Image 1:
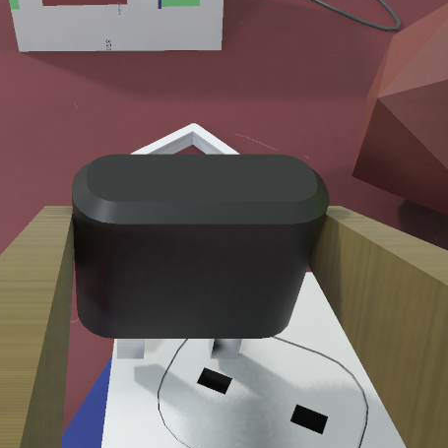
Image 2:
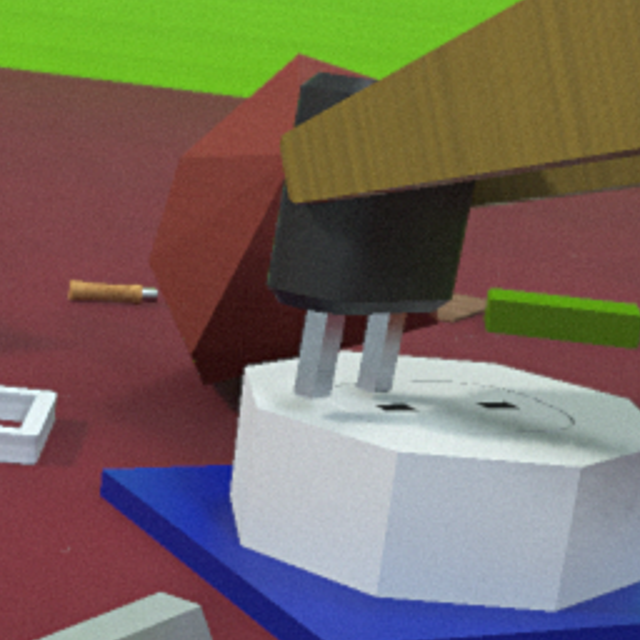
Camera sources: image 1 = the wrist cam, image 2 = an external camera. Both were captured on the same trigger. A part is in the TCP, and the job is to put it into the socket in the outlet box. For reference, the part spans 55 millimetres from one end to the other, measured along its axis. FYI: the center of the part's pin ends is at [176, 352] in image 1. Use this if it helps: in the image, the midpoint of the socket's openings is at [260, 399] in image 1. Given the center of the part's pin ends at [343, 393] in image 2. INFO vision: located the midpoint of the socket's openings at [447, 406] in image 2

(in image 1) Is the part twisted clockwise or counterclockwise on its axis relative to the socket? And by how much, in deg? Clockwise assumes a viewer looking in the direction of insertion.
29° counterclockwise

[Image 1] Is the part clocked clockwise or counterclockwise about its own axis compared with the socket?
Counterclockwise

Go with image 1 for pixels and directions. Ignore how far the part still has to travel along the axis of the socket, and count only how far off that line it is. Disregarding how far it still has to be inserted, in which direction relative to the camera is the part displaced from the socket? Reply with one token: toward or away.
away

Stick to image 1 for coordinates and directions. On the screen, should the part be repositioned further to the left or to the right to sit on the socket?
It should be repositioned further to the right.

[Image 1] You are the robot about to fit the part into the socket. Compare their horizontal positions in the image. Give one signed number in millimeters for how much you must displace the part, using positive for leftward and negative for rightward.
-19.8 mm
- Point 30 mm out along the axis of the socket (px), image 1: [273, 317]
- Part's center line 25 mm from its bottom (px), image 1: [185, 284]
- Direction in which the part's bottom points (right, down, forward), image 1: [0.00, 0.71, 0.70]
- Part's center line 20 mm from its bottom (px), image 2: [363, 284]
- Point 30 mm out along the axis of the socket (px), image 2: [472, 244]
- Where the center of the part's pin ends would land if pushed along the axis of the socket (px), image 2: [341, 406]
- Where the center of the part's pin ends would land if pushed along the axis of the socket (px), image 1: [176, 358]
